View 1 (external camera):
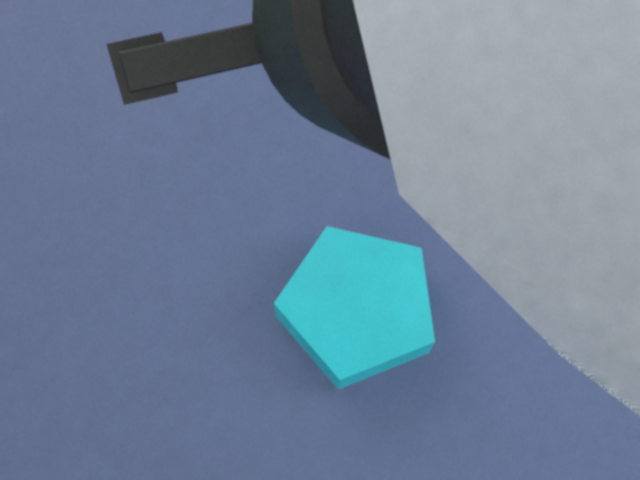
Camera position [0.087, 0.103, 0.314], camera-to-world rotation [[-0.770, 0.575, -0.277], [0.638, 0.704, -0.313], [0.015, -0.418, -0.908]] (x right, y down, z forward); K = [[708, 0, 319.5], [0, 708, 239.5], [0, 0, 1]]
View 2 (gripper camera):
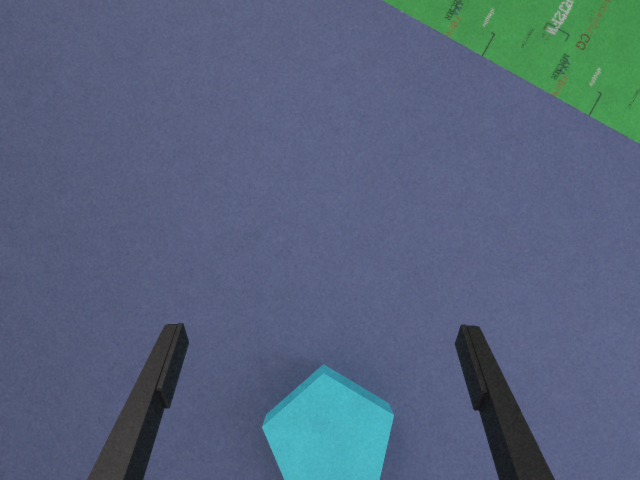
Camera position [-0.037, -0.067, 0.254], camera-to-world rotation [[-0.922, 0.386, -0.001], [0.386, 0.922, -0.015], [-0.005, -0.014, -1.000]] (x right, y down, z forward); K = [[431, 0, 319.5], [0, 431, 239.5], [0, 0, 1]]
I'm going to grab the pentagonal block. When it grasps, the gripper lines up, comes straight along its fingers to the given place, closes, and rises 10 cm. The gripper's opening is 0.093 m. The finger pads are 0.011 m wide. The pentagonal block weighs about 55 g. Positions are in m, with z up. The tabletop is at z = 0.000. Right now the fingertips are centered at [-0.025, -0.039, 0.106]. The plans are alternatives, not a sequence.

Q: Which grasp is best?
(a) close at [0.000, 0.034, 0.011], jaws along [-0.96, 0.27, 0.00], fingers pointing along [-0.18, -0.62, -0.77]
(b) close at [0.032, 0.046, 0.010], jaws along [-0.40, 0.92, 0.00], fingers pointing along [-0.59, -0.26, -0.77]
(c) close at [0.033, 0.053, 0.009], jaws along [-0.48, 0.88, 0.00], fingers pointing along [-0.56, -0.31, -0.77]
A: (a)

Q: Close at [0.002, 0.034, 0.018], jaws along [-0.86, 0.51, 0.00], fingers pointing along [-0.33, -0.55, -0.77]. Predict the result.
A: It slips out of the fingers as they lift.

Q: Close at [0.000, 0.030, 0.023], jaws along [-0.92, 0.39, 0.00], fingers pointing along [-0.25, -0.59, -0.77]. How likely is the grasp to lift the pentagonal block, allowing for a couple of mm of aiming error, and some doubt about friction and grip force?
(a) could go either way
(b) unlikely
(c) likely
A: b

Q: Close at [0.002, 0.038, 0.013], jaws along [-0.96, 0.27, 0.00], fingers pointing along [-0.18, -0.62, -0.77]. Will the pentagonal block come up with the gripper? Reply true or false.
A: true

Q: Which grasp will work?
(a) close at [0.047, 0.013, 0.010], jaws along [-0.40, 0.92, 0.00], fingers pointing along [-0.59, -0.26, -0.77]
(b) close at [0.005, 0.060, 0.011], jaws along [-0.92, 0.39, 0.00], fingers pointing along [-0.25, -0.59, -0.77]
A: (b)

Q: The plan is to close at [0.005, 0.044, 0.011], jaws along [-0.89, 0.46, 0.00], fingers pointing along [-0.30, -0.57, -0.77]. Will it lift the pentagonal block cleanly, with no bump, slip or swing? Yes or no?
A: Yes

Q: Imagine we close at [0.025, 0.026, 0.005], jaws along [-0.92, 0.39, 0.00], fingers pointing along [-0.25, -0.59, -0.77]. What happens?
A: A finger hits the pentagonal block on the way in.

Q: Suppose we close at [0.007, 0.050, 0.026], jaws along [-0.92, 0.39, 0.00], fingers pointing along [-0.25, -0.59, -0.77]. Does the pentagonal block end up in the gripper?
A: No.

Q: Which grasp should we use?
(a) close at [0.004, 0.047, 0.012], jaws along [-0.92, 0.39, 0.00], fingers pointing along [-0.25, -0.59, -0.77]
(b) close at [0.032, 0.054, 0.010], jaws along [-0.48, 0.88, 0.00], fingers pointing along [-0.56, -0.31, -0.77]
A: (a)

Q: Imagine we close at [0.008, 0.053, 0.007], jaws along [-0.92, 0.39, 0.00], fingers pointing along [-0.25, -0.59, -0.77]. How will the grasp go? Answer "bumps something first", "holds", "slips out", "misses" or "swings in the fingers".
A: holds

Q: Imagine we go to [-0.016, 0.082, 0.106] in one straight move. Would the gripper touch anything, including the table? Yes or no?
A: No

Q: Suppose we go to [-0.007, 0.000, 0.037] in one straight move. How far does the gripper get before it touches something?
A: All the way
